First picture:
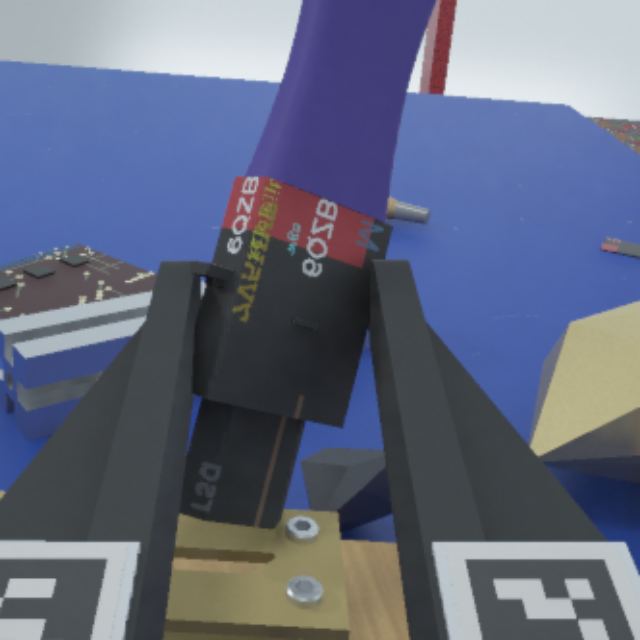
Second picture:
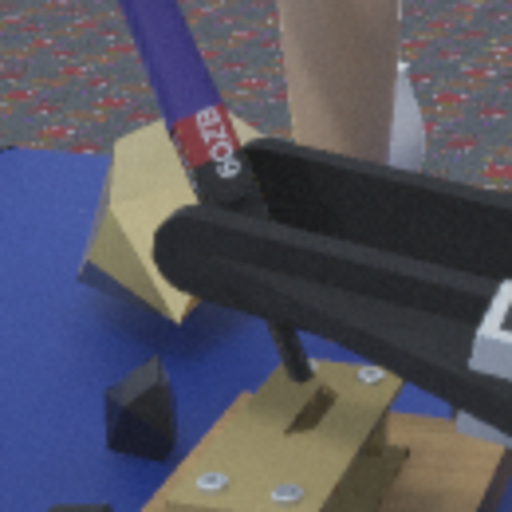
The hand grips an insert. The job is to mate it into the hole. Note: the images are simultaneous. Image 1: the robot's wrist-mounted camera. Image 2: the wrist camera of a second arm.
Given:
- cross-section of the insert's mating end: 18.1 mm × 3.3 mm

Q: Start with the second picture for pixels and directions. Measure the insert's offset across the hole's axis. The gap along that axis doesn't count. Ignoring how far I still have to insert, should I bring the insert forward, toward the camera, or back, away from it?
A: I should bring it forward.

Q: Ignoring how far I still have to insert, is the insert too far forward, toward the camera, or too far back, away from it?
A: It's too far back.

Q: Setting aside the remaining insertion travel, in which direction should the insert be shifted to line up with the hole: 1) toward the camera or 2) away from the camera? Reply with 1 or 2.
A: 1

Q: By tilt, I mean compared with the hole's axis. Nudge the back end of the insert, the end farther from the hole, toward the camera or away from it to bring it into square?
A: Toward the camera

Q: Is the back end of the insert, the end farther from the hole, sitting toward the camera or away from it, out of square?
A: Away from it

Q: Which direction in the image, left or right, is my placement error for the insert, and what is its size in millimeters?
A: Left, 1.8 mm

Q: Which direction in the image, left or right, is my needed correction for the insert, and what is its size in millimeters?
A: Right, 1.8 mm

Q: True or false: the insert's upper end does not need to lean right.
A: false

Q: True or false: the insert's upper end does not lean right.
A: true
